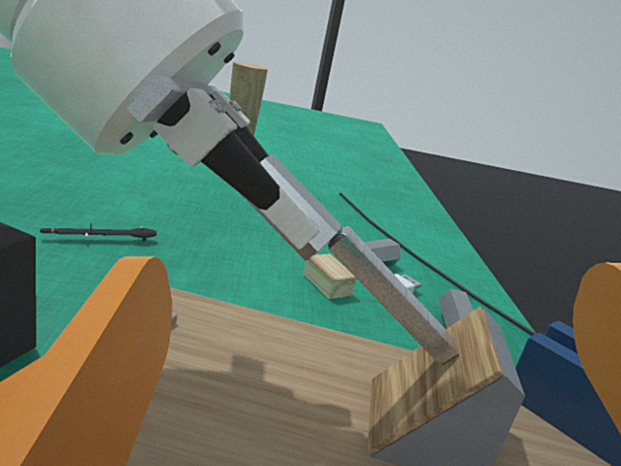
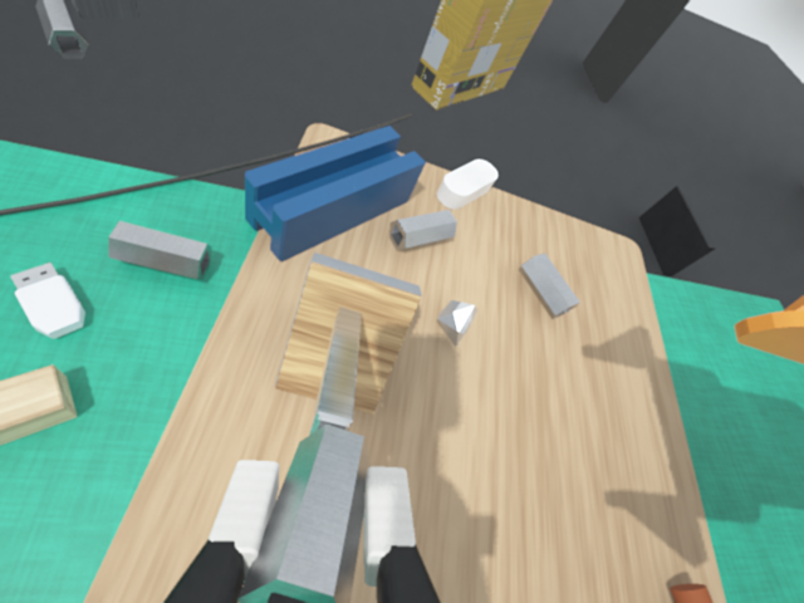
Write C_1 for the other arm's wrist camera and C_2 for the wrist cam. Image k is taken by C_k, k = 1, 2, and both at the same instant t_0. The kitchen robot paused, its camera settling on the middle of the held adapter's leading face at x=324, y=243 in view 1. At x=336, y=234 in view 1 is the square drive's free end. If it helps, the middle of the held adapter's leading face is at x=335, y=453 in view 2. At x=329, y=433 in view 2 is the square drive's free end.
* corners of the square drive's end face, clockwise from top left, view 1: x=329, y=237, x=344, y=225, x=342, y=232, x=327, y=244
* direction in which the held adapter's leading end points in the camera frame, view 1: [0.69, 0.72, 0.05]
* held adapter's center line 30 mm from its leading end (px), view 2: x=304, y=569
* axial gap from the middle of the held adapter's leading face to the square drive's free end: 1 mm
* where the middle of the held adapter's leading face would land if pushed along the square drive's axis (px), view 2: x=336, y=450
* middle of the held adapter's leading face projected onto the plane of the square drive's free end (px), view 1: x=325, y=245
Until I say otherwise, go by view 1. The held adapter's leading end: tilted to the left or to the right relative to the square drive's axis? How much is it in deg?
0°
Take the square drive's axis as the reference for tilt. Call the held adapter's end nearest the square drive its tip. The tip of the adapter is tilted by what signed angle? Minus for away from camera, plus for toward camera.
+6°
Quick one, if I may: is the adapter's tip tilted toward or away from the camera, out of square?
Toward
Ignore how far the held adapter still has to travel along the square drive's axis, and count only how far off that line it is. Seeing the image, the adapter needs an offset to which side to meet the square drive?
The right
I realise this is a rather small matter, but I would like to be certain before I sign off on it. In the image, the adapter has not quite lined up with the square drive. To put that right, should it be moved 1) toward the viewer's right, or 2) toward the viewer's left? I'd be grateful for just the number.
1
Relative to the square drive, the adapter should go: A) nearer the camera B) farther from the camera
B
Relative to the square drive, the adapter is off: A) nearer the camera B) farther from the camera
A
